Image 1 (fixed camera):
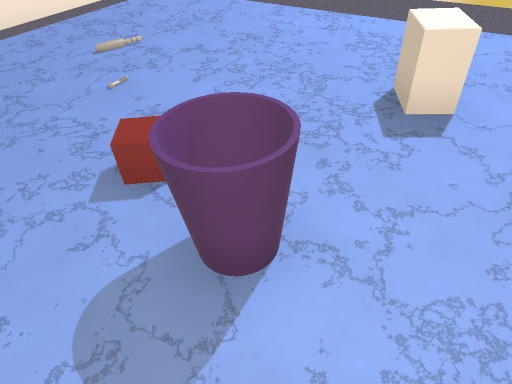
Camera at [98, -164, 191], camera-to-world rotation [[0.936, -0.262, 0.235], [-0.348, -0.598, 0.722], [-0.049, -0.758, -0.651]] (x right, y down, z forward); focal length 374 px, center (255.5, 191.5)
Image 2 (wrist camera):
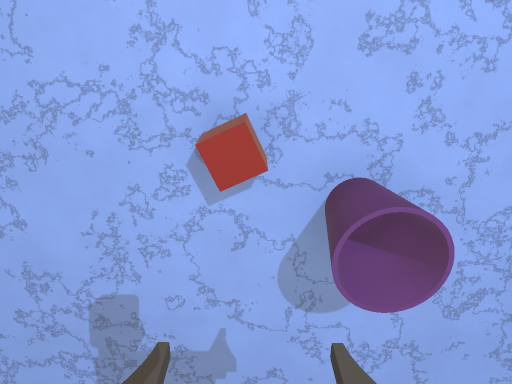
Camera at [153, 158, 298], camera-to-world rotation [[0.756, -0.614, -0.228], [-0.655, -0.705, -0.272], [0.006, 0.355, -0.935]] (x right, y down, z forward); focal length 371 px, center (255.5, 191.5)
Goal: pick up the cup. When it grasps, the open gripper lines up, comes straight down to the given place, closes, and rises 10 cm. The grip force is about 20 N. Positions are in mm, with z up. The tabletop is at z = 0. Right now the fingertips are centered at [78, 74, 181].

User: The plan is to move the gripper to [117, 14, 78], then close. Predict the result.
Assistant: It's held firmly, and lifts cleanly.

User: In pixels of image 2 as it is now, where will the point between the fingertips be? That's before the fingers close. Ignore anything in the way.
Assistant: [352, 259]

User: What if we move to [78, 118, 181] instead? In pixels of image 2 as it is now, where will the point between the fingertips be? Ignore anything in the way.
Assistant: [173, 280]

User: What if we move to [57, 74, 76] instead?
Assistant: [228, 249]

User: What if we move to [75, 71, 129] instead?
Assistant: [249, 283]

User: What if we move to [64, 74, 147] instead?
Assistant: [229, 313]

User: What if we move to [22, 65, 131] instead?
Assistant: [187, 343]

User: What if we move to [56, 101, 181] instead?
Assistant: [164, 339]
